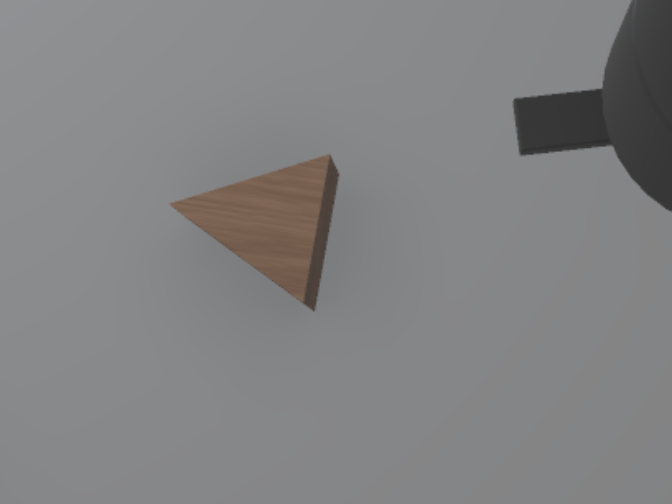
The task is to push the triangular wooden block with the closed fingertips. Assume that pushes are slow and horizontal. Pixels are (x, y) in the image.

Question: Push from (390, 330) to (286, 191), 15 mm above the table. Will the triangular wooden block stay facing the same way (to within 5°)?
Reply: No
